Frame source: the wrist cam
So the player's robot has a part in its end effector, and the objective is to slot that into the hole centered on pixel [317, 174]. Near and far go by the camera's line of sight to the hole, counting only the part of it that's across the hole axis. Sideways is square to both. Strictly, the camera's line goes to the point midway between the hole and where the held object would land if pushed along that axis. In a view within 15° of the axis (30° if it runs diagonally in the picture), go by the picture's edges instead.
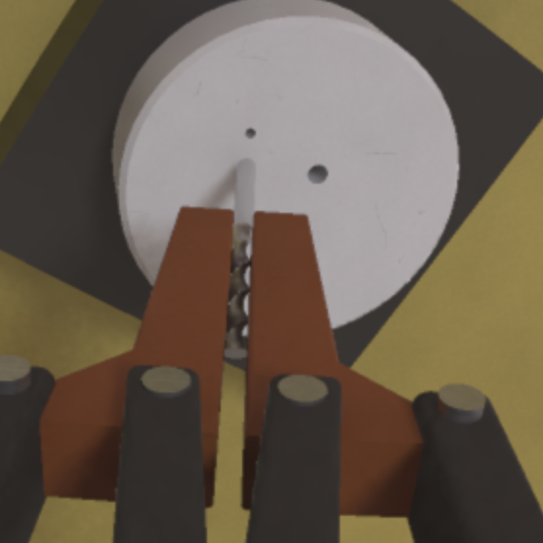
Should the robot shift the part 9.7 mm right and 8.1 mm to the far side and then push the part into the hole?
Not yet. Swing the part's tail end 10° right and 7° to the far side, pivoting on its leading end. Then make that move, and slide it straight in.

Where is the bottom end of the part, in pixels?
(246, 166)

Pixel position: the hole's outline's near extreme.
(313, 166)

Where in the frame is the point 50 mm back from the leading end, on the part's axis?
(237, 311)

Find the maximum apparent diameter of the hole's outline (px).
21 px

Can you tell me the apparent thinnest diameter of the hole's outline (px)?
19 px

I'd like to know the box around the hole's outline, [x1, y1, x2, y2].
[307, 164, 327, 183]

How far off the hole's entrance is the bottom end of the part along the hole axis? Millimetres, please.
0.4 mm

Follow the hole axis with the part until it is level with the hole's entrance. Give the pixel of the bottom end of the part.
(246, 165)

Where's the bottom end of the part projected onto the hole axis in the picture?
(318, 175)
